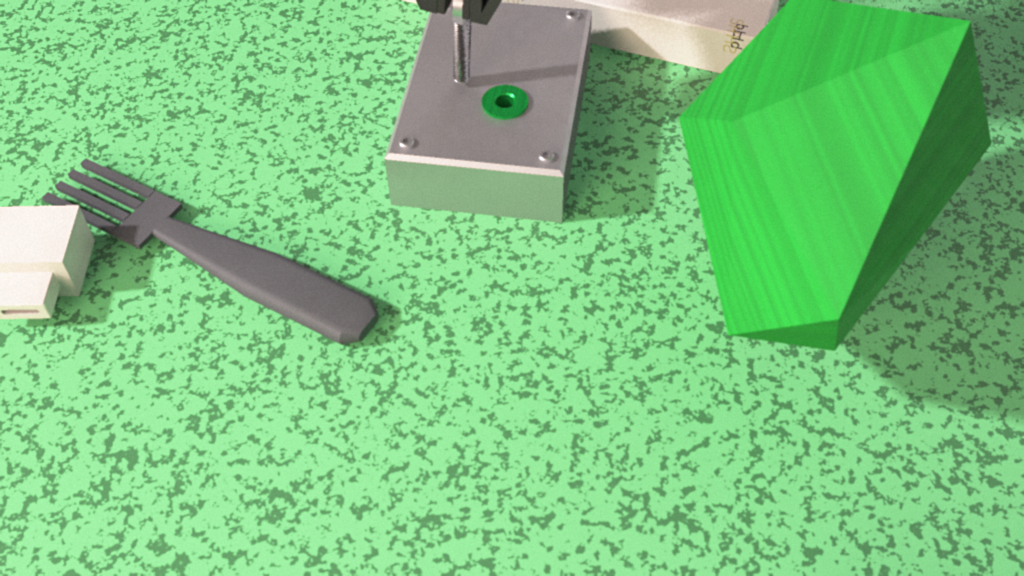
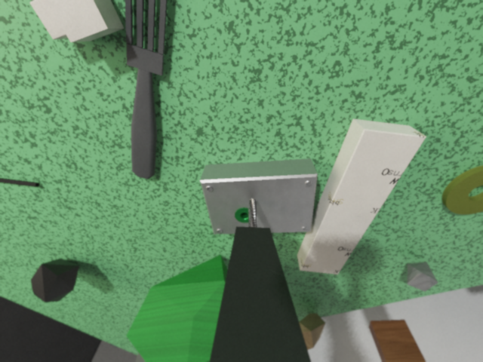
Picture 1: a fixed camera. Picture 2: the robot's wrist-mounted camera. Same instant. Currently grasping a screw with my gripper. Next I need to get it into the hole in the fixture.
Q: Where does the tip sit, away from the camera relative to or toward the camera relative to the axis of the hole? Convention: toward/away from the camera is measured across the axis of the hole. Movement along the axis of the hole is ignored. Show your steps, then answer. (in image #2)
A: Image #2: tip at (252, 201), hole at (244, 216)
Image #1: tip at (461, 78), hole at (505, 100)
Let g be the gap along the axis, d the offset away from image #2's camera, and s the offset to the right in image #2
s ≈ 5.1 mm
In image #2 it looks -10.0 mm out along the axis: 0.7 g + 0.72 d - 0.02 s = -10.0
In image #1 it looks -12.7 mm across the axis (right is positive): 0.96 d + 0.29 s = -12.7
Solving: g = 1.1 mm, d = -14.8 mm
So: Toward
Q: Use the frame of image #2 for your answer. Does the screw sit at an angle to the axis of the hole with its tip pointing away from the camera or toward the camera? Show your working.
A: Tip at (252, 201)
20 mm back along its center line: (252, 225)
If it were straight, that would be at (252, 223)
The difference has a component of 1.6 px away from the camera
At about 1.21 px/mm, that's 1.6 / 1.21 = 1.3 mm
Its tail end leans asin(1.3 / 20) = 4° that way, so its tip points toward the camera
So: Toward
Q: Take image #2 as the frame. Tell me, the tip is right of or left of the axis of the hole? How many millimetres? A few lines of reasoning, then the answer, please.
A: Tip at (252, 201), hole at (244, 216)
Gap along the axis ≈ 1.0 mm
Pushed straight in, it lands at (252, 200)
Its miss has a component of 7.5 px right
Scale that way ≈ 1.47 px/mm
Offset = 7.5 / 1.47 = 5.1 mm
So: Right, 5.1 mm
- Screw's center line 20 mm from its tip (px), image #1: (462, 24)
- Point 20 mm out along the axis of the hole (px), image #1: (503, 46)
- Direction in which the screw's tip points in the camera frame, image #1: [-0.06, 0.62, 0.78]
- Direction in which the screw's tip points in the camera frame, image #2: [0.03, -0.63, 0.77]
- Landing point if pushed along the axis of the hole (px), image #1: (461, 80)
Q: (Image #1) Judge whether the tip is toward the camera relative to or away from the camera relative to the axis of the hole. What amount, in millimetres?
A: Away, 9.4 mm
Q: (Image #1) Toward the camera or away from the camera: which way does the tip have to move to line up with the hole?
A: Toward
